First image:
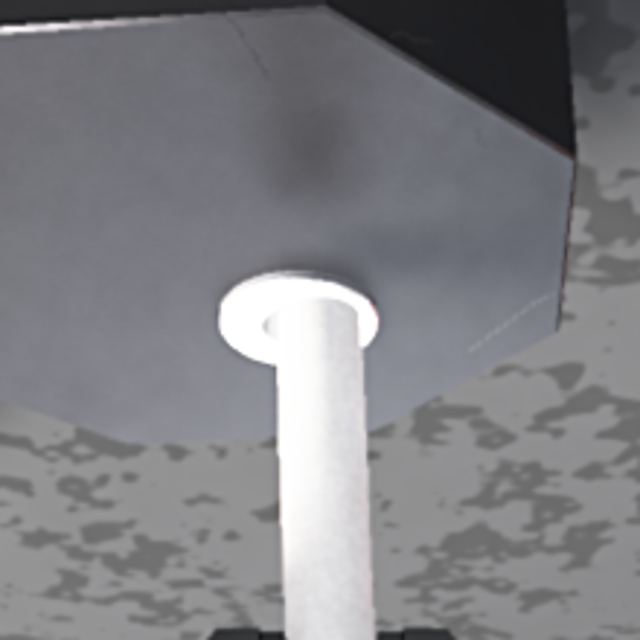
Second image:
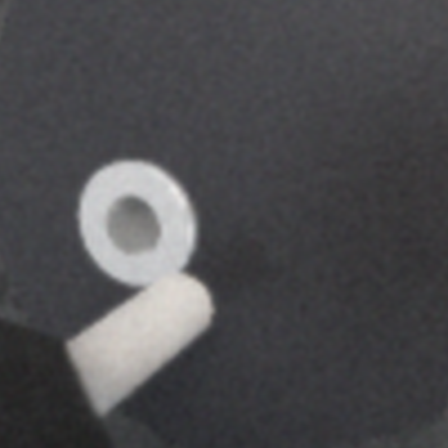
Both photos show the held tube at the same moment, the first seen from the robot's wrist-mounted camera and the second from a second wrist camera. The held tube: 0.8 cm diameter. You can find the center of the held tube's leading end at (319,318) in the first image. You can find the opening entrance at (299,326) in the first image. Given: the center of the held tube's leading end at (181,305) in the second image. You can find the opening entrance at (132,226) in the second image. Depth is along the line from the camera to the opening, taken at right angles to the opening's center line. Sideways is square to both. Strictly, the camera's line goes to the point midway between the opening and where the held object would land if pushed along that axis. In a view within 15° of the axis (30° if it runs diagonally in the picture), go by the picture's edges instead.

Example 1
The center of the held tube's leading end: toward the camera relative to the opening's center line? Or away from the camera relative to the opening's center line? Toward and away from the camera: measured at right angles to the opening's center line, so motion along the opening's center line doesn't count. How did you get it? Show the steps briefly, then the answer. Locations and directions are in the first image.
The first image: tip at (319,318), opening at (299,326)
The second image: tip at (181,305), opening at (132,226)
Let g be the gap along the axis, d the offset away from the first image's camera, and s the offset to the right in the first image
s ≈ 2.1 mm
In the first image it looks -0.8 mm out along the axis: 0.86 g + 0.52 d = -0.8
In the second image it looks 11.2 mm across the axis (down is positive): -0.82 d + 0.57 s = 11.2
Solving: g = 6.4 mm, d = -12.2 mm
Answer: Toward
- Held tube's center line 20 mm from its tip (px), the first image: (325,503)
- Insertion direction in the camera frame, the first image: [-0.01, -0.94, 0.33]
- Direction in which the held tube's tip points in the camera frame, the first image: [-0.03, -0.94, 0.35]
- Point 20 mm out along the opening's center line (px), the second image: (44,270)
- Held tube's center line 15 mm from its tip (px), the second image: (120,352)
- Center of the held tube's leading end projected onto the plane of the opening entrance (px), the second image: (204,288)
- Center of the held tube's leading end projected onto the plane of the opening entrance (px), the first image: (319,261)
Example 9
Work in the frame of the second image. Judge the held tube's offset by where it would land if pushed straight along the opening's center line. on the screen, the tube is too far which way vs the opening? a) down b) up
a
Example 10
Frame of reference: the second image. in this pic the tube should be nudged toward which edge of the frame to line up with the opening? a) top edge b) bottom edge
a
